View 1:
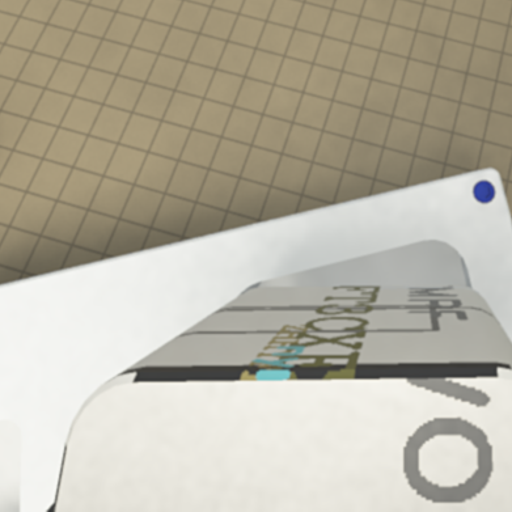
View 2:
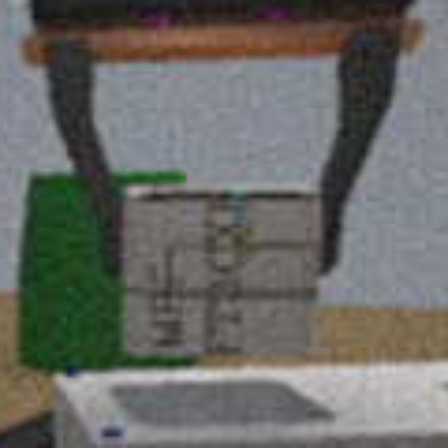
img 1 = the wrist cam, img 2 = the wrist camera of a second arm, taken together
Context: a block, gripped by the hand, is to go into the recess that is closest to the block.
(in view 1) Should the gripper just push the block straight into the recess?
No. Twist the block 13° counterclockwise, as seen from its tail end. Then guide it straight in.
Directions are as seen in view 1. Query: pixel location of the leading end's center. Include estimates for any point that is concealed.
(355, 442)
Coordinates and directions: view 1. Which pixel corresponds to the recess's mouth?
(365, 398)
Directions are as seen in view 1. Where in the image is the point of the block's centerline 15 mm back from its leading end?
(345, 491)
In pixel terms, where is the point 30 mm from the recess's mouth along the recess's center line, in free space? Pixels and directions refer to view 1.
(348, 475)
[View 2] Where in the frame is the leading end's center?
(215, 340)
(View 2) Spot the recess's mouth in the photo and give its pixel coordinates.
(214, 400)
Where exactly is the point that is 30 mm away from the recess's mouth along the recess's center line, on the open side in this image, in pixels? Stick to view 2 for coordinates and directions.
(215, 306)
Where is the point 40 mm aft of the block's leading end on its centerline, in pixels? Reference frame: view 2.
(216, 212)
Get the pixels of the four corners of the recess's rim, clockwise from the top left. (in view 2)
(102, 383), (278, 378), (348, 421), (138, 428)
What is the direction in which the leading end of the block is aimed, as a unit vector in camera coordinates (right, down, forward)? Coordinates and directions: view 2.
[0.02, 0.99, 0.13]
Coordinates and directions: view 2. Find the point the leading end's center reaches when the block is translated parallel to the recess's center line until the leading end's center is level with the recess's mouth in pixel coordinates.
(214, 400)
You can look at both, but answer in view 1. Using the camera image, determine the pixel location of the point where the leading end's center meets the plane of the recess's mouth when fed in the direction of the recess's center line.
(365, 399)
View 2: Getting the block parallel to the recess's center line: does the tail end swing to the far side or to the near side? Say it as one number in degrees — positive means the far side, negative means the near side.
0
